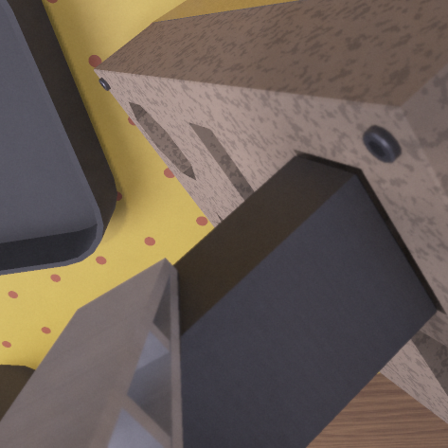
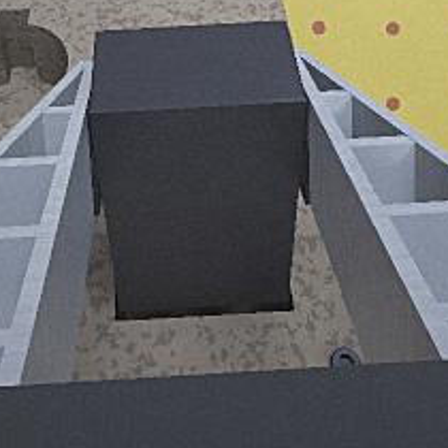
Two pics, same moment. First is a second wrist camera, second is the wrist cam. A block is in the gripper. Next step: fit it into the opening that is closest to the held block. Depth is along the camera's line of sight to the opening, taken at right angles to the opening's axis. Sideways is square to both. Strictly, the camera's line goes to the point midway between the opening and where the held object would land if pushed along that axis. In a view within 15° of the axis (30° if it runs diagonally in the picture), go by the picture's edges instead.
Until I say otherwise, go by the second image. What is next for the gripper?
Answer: It's lined up and straight, so guide it straight in.
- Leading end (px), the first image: (366, 230)
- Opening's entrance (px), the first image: (369, 230)
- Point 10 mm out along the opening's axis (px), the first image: (326, 272)
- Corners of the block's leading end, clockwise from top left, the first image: (296, 154), (357, 172), (438, 309), (374, 274)
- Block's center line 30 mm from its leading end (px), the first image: (233, 359)
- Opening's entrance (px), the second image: (200, 265)
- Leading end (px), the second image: (200, 263)
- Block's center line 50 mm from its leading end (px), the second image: (194, 75)
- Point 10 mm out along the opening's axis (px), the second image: (199, 234)
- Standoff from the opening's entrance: 0.2 mm
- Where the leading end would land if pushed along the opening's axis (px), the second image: (200, 263)
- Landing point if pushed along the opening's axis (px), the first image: (367, 230)
